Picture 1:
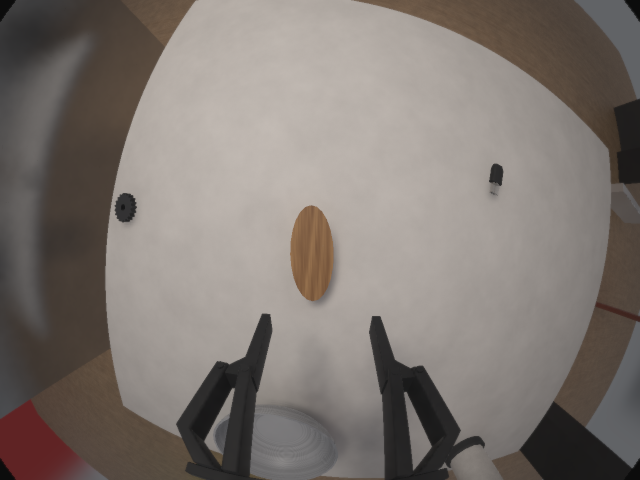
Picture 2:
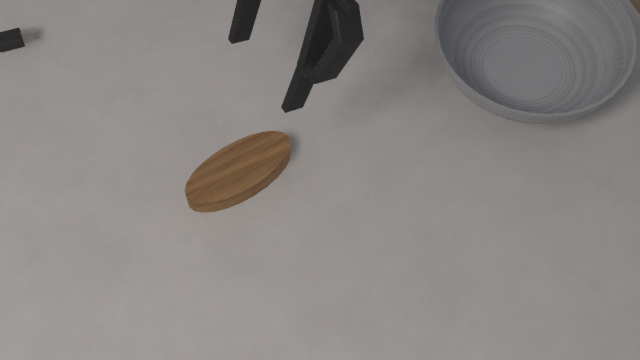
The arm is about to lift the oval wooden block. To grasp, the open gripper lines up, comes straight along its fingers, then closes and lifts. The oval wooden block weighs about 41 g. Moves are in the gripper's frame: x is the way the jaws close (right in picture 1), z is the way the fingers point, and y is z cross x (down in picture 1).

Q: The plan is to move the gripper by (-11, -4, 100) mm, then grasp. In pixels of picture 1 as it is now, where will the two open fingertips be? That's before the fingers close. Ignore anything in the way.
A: (278, 254) and (345, 256)

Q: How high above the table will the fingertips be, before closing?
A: 17 mm

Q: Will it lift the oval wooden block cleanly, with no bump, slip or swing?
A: Yes
